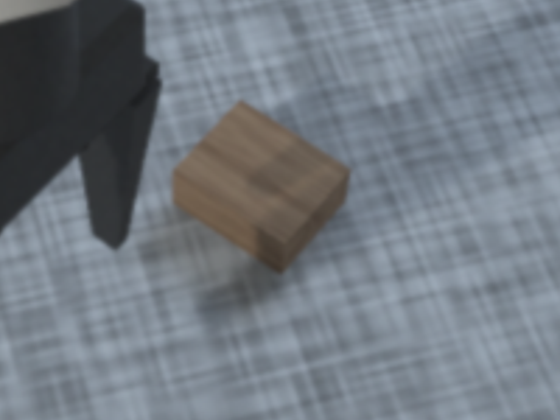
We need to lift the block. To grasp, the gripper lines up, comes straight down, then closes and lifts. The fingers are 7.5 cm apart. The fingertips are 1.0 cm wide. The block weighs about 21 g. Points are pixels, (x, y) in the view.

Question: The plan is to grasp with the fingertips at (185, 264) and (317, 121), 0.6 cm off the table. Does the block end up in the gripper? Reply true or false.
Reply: true
